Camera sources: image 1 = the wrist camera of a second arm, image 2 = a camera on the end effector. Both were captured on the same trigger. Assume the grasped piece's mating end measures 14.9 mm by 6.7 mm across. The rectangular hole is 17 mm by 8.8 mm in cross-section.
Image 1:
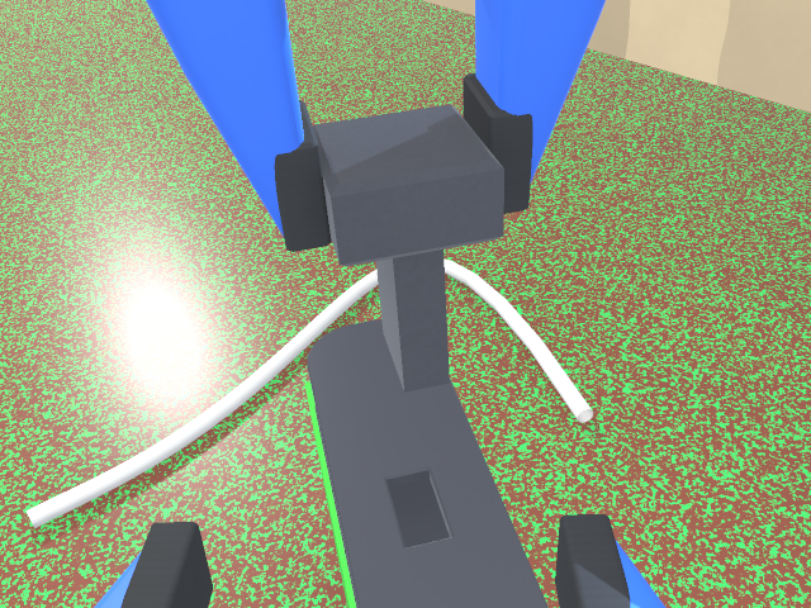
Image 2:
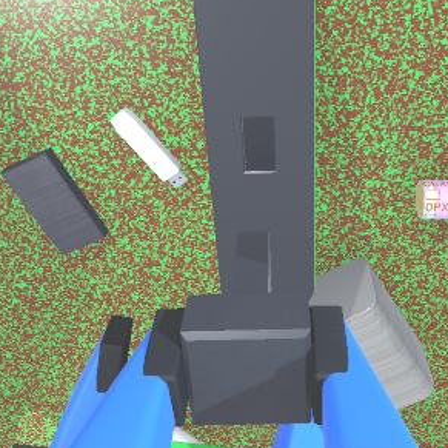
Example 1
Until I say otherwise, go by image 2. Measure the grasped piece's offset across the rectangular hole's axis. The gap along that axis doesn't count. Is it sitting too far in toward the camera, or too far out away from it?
Too far out away from it
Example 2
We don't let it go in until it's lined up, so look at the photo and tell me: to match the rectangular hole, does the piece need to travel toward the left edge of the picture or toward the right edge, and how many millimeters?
Toward the left edge, 1.0 mm
